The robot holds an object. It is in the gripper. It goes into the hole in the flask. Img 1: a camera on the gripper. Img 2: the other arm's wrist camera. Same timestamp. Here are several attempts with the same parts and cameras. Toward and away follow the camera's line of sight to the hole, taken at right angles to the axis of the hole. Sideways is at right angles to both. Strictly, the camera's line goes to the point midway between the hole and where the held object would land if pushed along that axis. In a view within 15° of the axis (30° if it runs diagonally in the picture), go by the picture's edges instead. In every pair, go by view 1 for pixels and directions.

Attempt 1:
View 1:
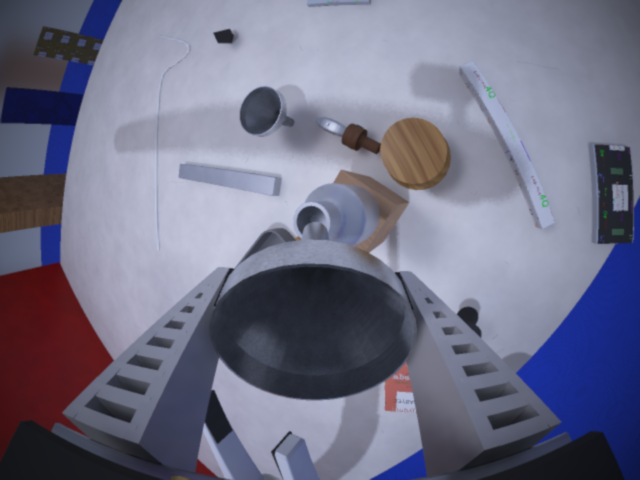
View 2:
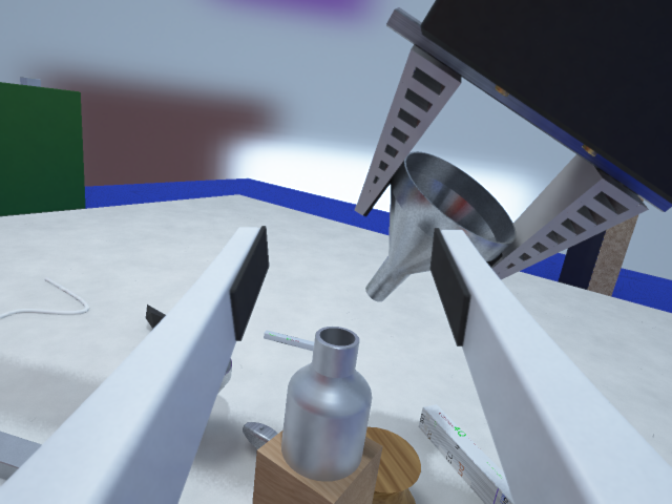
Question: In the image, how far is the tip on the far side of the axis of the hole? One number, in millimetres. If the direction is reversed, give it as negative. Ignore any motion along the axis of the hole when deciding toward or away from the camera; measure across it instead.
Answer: -14.4
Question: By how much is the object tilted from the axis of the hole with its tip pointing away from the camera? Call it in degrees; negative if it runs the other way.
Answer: 18
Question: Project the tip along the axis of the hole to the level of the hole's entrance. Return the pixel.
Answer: (337, 226)

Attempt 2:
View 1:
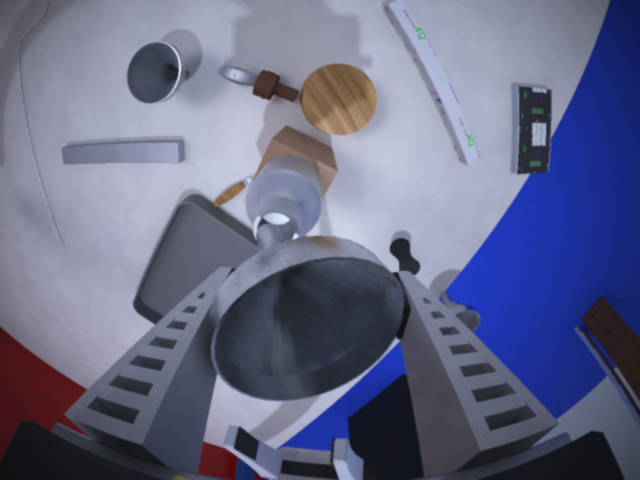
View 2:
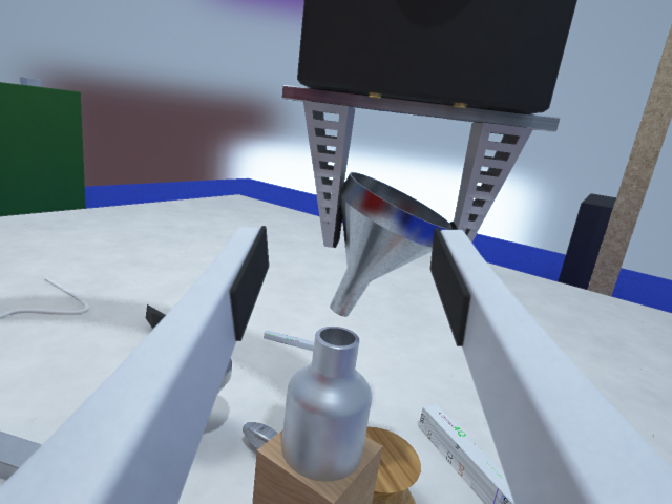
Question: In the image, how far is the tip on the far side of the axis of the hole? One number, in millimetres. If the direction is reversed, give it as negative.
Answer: -3.7
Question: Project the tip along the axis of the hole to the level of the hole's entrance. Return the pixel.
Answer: (272, 222)

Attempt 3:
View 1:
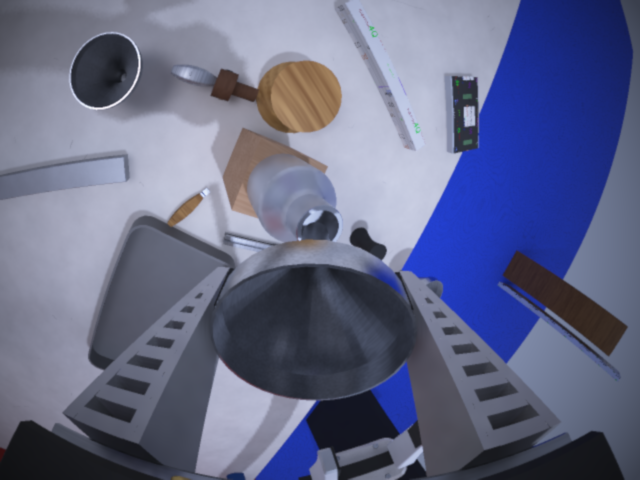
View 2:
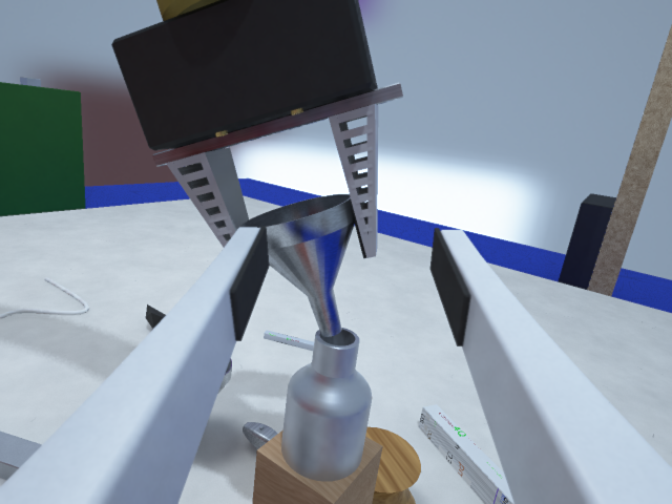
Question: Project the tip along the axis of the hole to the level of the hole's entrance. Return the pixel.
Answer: (313, 230)

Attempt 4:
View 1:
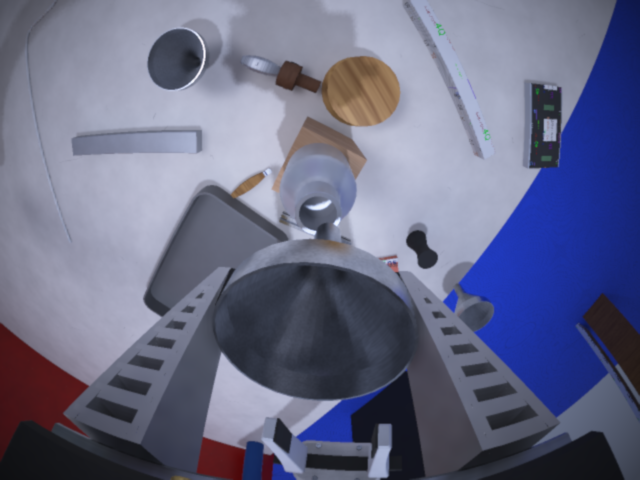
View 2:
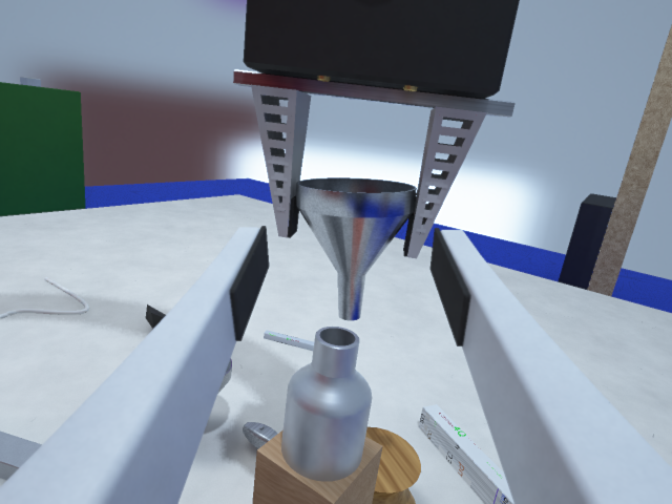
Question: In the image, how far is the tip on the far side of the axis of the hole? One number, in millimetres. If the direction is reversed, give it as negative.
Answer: 3.4
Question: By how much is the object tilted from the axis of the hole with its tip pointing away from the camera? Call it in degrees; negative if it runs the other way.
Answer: 0
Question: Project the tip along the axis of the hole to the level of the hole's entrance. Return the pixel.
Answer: (327, 220)

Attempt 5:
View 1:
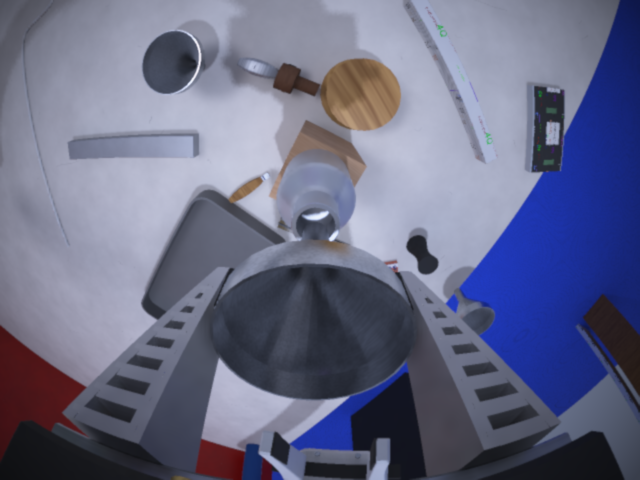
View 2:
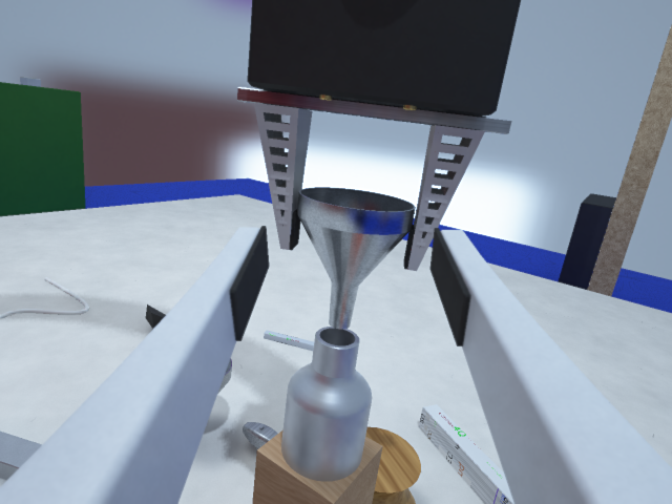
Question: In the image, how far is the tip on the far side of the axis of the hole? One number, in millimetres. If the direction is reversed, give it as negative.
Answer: 0.0
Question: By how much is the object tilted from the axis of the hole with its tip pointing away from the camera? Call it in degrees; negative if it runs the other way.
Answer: 0
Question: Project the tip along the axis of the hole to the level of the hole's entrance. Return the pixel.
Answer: (315, 225)
